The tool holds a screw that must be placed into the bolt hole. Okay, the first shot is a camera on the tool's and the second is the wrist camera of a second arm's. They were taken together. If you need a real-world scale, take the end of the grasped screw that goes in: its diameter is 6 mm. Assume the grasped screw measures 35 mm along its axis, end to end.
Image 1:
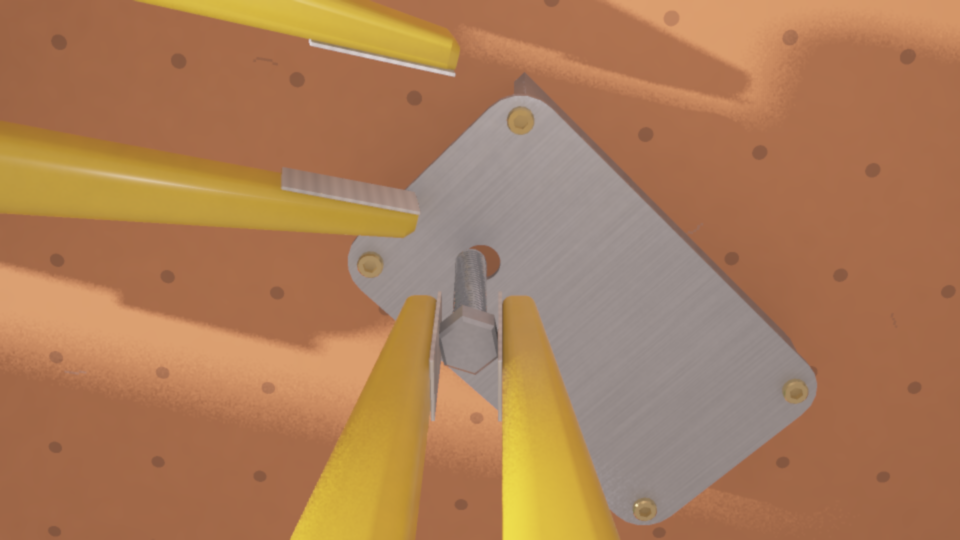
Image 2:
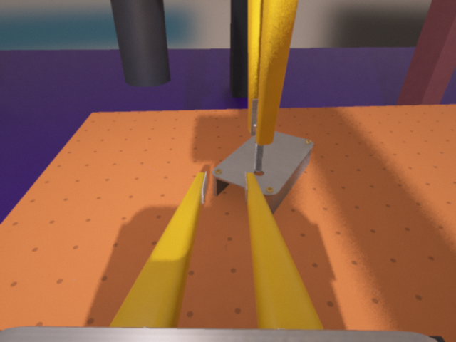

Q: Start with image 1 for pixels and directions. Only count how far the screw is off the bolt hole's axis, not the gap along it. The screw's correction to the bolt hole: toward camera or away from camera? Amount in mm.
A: Away from camera, 1.7 mm.
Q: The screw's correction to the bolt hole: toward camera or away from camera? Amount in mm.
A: Away from camera, 1.7 mm.
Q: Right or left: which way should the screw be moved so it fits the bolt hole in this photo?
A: right
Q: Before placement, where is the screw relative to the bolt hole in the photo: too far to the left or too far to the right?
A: It's too far to the left.
